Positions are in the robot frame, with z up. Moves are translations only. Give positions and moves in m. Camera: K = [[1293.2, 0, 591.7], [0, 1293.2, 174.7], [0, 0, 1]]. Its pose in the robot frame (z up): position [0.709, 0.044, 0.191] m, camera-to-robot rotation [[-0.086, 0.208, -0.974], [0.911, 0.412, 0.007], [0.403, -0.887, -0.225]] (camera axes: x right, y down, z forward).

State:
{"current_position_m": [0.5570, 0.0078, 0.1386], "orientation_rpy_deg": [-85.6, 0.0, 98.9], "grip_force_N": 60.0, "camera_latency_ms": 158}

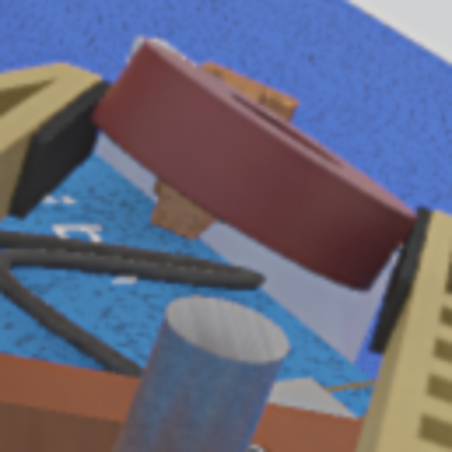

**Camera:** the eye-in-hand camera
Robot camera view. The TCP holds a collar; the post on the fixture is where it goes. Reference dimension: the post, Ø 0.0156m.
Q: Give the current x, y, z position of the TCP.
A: [0.5570, 0.0078, 0.1386]

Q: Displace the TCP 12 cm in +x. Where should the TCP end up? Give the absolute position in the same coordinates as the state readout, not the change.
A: [0.6770, 0.0078, 0.1386]
